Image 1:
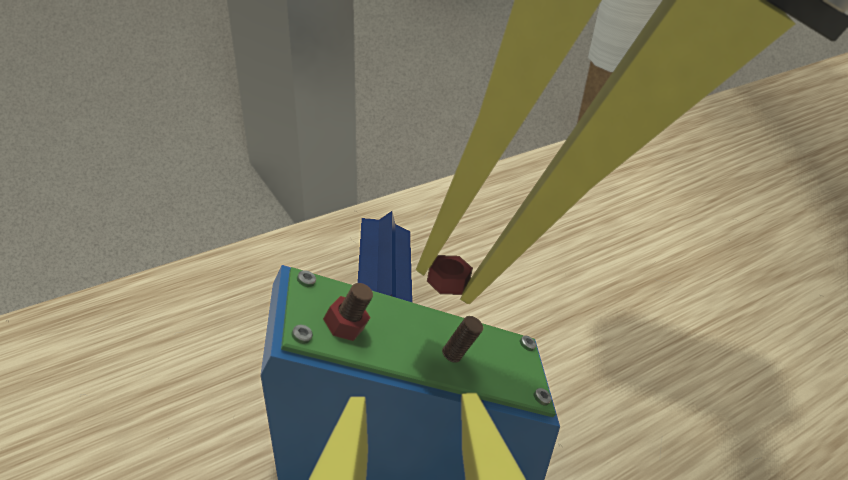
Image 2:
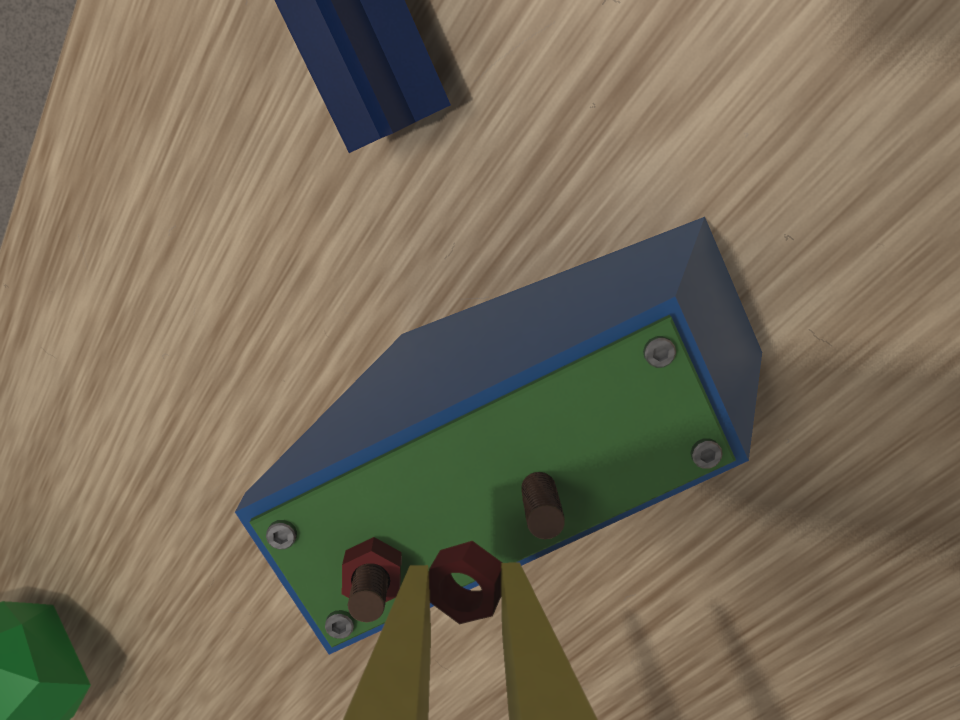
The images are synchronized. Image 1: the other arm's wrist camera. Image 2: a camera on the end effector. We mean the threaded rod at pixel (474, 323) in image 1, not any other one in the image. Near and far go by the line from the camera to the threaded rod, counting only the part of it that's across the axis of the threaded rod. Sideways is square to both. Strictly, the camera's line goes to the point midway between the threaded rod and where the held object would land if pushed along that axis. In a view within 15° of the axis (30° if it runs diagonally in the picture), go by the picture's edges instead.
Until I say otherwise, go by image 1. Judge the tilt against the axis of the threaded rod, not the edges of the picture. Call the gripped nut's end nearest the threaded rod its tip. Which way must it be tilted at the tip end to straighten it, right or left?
left
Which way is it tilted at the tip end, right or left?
right
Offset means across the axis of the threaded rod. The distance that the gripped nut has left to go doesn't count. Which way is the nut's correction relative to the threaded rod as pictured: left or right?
Right
